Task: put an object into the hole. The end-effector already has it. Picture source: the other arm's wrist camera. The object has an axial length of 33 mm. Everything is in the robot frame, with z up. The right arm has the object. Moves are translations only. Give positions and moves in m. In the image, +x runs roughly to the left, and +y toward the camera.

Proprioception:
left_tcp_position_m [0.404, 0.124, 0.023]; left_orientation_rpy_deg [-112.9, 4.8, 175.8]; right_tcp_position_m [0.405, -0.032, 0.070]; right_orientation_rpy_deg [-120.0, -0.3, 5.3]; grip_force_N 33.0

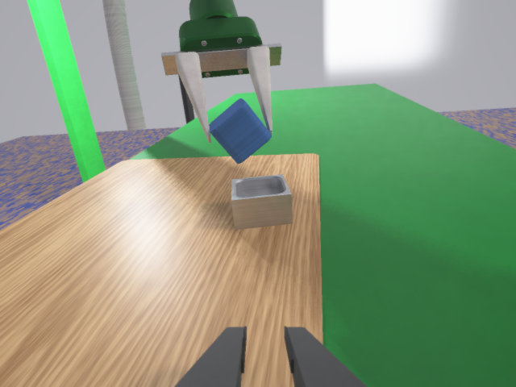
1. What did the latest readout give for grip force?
33.0 N
